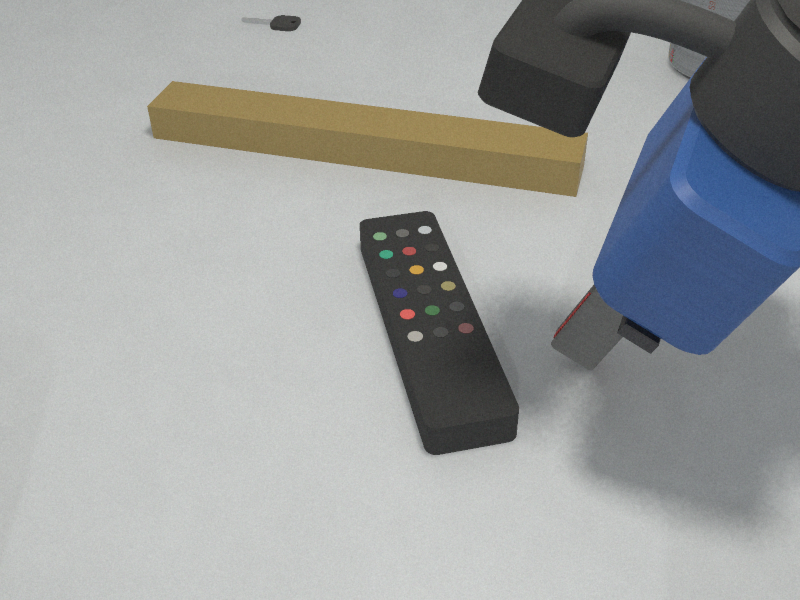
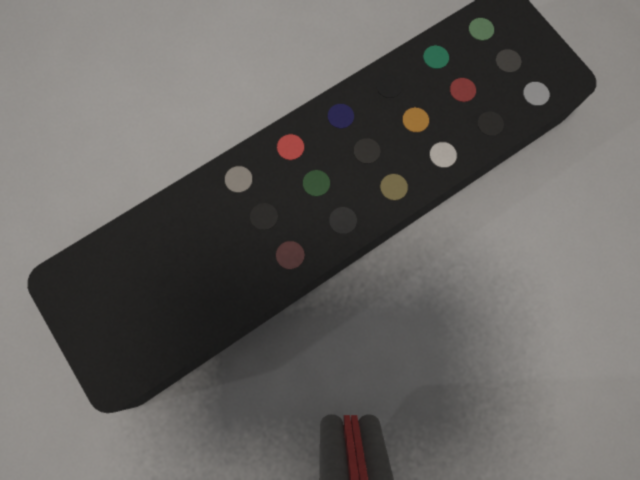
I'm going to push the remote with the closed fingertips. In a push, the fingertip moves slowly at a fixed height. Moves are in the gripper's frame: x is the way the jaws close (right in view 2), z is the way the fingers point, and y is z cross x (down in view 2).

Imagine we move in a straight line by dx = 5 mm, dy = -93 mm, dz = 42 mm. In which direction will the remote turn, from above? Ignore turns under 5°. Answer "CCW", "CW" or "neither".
CCW
